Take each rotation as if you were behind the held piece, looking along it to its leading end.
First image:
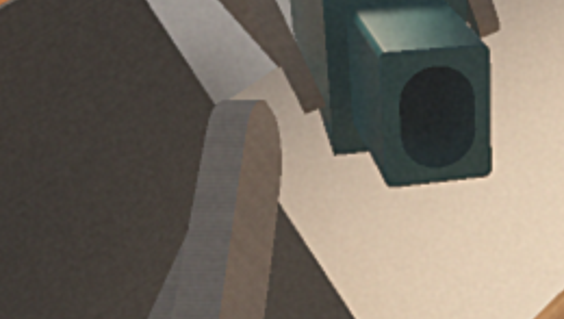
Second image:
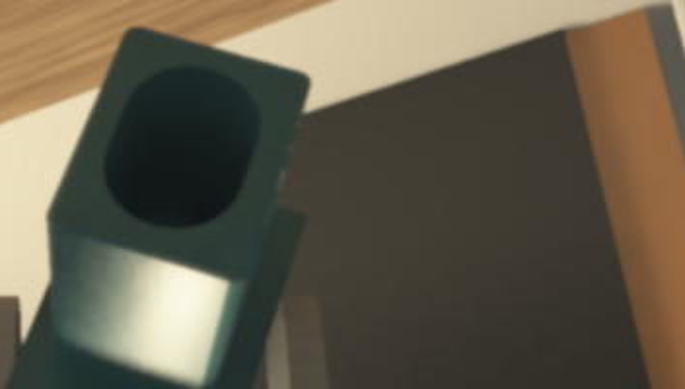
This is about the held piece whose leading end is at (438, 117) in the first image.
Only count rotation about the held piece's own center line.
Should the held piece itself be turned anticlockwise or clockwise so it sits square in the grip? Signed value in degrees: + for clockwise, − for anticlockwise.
20
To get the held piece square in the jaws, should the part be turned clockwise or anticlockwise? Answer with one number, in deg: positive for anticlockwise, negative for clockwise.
-20
